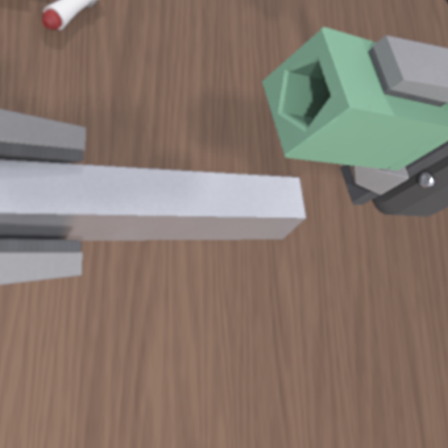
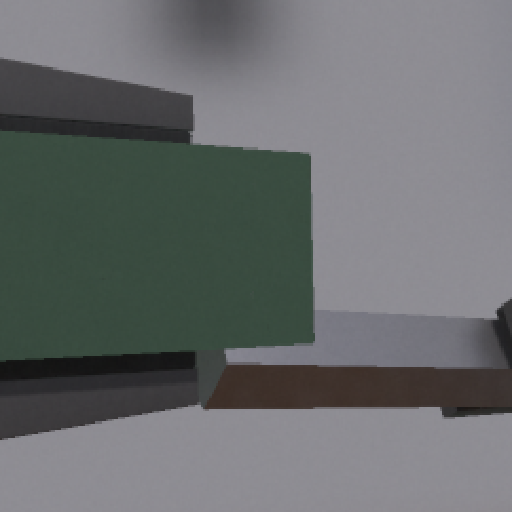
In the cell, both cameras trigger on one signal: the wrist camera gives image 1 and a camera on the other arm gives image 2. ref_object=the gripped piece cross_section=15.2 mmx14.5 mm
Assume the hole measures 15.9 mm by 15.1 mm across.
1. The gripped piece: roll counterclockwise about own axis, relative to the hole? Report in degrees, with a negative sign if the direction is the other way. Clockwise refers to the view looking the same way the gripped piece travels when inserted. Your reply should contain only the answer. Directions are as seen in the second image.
-10
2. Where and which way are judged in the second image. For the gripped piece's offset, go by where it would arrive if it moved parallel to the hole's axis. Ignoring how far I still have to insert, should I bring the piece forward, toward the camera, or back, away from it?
I should bring it forward.
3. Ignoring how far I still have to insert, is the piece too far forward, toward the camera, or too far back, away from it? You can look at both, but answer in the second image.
It's too far back.
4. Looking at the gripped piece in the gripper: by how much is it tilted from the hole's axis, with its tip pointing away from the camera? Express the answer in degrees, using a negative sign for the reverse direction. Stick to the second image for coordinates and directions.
1
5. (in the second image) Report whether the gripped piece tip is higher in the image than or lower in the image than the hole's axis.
Lower
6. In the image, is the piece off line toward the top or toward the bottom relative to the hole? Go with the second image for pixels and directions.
Toward the bottom
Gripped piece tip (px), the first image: (284, 205)
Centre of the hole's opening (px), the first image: (302, 93)
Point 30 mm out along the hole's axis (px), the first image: (201, 72)
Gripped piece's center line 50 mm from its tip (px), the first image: (85, 199)
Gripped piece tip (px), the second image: (202, 353)
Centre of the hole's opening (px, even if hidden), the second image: (267, 252)
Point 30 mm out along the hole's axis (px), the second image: (447, 253)
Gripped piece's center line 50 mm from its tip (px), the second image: (465, 360)
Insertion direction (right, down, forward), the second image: [-0.79, 0.00, -0.61]
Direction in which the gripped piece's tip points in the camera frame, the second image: [-0.80, -0.07, -0.60]
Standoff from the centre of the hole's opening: 2 mm
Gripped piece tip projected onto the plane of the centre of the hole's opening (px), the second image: (187, 354)
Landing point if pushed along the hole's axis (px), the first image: (291, 205)
